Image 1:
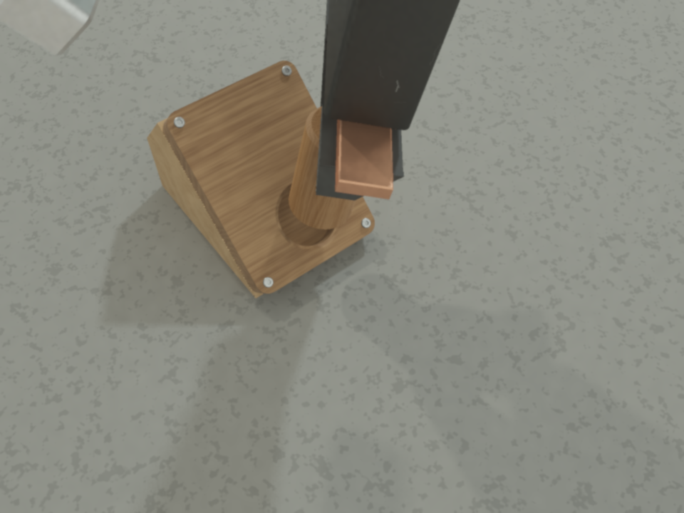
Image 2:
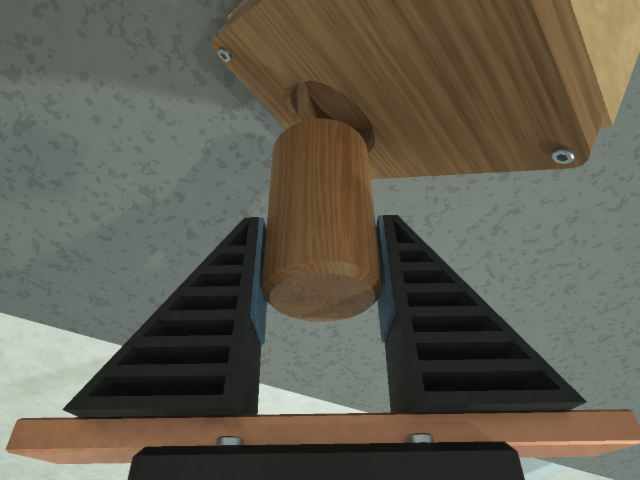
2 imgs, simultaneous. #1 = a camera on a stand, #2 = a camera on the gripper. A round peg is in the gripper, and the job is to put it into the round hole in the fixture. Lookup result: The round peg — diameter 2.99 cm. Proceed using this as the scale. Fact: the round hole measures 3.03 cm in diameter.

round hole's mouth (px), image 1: (309, 214)
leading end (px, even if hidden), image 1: (319, 205)
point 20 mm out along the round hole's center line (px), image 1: (324, 210)
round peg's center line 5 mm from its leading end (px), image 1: (321, 199)
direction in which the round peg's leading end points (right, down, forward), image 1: [-0.20, 0.56, 0.80]
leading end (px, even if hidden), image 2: (319, 152)
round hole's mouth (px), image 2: (327, 121)
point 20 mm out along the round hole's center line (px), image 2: (297, 169)
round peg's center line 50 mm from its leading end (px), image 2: (322, 292)
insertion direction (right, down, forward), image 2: [0.48, -0.83, 0.29]
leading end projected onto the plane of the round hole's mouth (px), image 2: (336, 126)
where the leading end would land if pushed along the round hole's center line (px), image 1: (311, 208)
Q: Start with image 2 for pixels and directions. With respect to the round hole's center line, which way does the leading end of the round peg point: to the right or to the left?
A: left
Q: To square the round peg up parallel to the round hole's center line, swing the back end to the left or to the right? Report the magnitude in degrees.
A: left, 21.8 deg
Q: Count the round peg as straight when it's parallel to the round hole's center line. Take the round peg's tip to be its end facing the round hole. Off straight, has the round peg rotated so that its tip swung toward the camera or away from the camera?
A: Away from the camera
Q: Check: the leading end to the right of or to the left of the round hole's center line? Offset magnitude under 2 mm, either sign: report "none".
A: right
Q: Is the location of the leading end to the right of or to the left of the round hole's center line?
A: right
